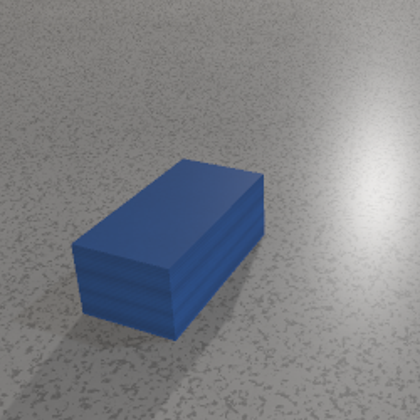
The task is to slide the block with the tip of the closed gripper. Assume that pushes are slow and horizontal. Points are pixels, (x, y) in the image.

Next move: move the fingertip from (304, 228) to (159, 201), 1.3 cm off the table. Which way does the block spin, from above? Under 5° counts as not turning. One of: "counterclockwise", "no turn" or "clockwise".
counterclockwise
